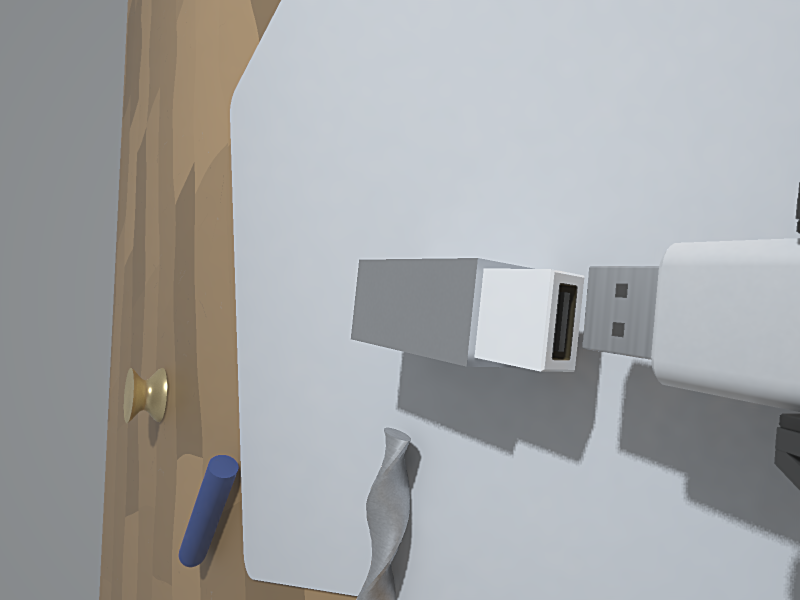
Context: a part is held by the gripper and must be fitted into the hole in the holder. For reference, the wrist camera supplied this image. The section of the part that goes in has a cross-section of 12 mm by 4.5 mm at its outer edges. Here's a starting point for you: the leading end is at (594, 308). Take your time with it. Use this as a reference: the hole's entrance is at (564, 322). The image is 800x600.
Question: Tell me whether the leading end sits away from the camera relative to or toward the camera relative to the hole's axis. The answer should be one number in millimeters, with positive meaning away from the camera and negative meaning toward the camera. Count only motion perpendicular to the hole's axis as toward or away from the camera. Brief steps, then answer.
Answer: Leading end at (594, 308), hole at (564, 322)
Gap along the axis ≈ 6.7 mm
Pushed straight in, it lands at (556, 305)
Its miss has a component of 9.8 px toward the camera
Scale that way ≈ 4.0 px/mm
Offset = 9.8 / 4.0 = 2.4 mm
Answer: -2.4

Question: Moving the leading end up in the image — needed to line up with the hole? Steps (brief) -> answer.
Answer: Leading end at (594, 308), hole at (564, 322)
Gap along the axis ≈ 6.7 mm
Pushed straight in, it lands at (556, 305)
Its miss has a component of 16.3 px up in the image
Scale that way ≈ 6.31 px/mm
Offset = 16.3 / 6.31 = 2.6 mm
Answer: no
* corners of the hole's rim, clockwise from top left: (559, 282), (578, 285), (570, 360), (551, 360)
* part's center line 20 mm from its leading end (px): (744, 319)
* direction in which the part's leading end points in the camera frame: [-0.53, -0.05, 0.84]
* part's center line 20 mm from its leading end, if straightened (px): (748, 320)
